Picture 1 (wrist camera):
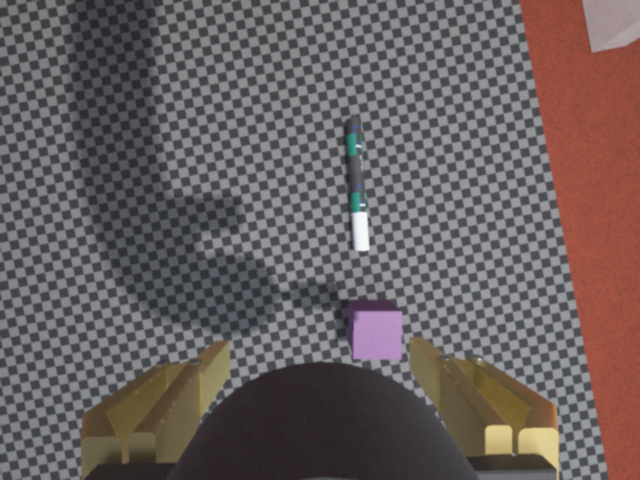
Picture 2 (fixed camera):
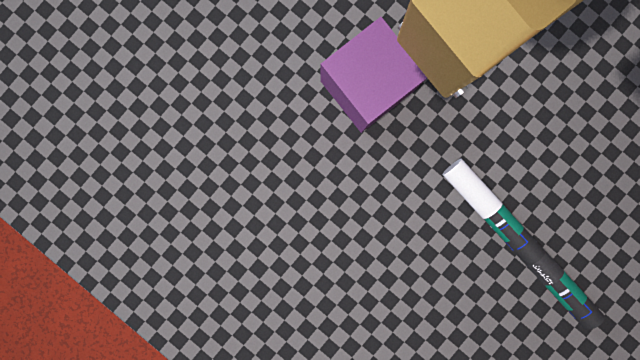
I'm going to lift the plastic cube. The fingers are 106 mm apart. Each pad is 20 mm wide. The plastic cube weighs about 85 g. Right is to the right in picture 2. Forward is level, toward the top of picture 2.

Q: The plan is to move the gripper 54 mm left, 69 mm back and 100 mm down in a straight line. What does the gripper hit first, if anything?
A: Nothing
